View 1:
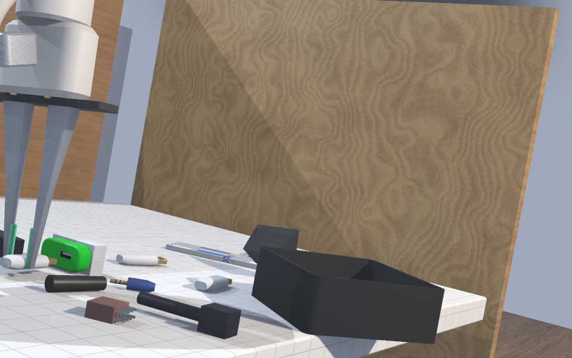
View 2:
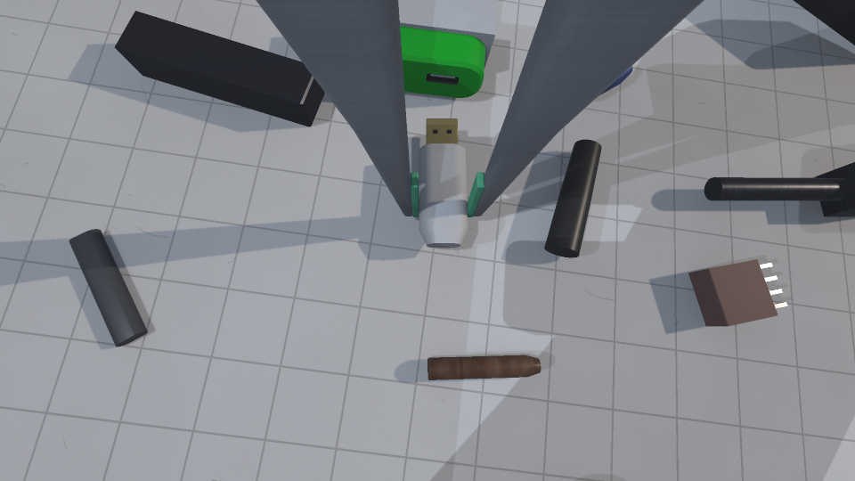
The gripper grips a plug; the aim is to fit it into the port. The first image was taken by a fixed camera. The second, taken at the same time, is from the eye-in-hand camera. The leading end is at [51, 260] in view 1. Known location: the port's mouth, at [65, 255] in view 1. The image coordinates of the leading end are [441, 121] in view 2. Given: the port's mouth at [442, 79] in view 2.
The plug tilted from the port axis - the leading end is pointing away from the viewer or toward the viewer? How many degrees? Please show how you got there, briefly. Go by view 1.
If it were straight, the plug would be seen about 47° from end-on
It's seen about 42° from end-on
Its back end leans 47 - 42 = 5° toward the viewer, so its leading end points away from the viewer
Final answer: 5 deg away

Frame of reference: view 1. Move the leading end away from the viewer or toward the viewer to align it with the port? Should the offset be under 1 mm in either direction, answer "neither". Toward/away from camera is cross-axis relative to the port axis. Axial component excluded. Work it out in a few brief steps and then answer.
View 1: leading end at [51, 260], port at [65, 255]
View 2: leading end at [441, 121], port at [442, 79]
Let g be the gap along the axis, d the offset away from view 1's camera, and s the offset downward in view 1
s ≈ 3.8 mm
In view 1 it looks 11.1 mm out along the axis: 0.72 g + 0.69 d = 11.1
In view 2 it looks 1.2 mm across the axis (right is positive): -0.98 d + 0.2 s = 1.2
Solving: g = 15.8 mm, d = -0.4 mm
Final answer: neither

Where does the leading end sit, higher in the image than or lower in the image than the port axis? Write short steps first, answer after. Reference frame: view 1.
Leading end at [51, 260], port at [65, 255]
Gap along the axis ≈ 15.9 mm
Pushed straight in, it lands at [66, 259]
Its miss has a component of 4.6 px toward the bottom of the picture
Scale that way ≈ 1.21 px/mm
Offset = 4.6 / 1.21 = 3.8 mm
Final answer: lower
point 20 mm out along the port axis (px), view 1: [47, 255]
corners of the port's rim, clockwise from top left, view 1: [61, 250], [71, 253], [70, 259], [60, 256]
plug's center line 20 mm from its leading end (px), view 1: [33, 261]
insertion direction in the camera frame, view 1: [0.49, 0.06, 0.87]
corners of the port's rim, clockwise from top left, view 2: [426, 73], [459, 77], [457, 85], [426, 81]
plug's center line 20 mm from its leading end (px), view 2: [442, 168]
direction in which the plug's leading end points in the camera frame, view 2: [-0.01, -0.97, 0.25]
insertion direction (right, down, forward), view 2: [0.09, -0.97, 0.23]
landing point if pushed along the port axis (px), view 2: [444, 85]

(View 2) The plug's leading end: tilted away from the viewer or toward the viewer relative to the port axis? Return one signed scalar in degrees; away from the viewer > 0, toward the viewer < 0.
1

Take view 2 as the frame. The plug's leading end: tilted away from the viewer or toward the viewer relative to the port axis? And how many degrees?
1 deg away

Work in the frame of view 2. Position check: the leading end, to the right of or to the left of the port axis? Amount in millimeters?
1.2 mm right
